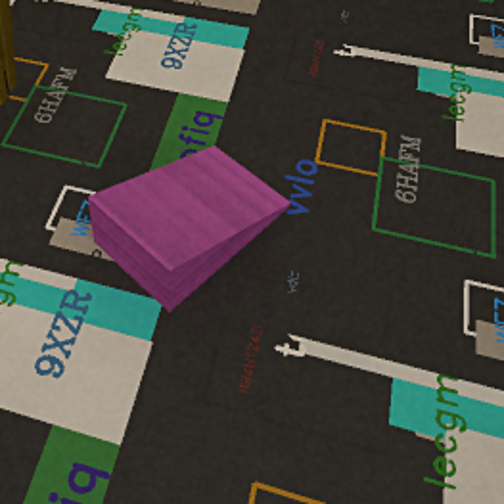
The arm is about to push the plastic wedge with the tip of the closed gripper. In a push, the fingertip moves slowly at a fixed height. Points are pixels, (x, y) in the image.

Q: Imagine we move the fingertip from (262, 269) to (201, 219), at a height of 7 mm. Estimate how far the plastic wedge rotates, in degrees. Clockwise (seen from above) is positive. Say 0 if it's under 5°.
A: -29

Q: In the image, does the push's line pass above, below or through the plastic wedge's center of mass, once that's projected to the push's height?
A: Above it

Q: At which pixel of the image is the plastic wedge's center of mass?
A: (176, 223)

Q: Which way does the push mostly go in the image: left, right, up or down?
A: left
